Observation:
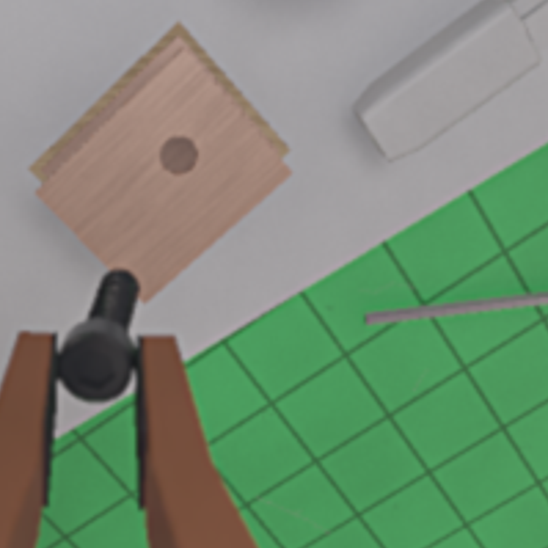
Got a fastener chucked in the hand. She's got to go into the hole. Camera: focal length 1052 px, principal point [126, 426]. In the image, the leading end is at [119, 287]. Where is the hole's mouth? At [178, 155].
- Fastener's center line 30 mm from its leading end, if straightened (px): [121, 370]

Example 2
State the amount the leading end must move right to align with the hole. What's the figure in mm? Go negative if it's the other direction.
11.6

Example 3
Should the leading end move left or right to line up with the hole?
Right

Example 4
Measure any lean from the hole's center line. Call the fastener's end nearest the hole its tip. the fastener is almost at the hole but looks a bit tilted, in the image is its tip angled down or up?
its tip is angled down.
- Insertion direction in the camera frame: [-0.01, -0.45, 0.89]
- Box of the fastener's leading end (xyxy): [100, 267, 139, 305]
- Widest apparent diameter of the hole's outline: 39 px
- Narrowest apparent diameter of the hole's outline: 38 px
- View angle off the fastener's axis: 19°

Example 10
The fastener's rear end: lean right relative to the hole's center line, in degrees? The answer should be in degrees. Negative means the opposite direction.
-6

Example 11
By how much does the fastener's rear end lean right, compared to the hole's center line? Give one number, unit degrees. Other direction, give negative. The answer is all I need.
-6
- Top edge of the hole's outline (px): [179, 135]
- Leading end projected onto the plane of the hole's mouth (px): [118, 187]
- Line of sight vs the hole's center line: 13°

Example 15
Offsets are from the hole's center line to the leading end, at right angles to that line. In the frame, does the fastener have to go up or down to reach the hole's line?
It has to go up in the frame.
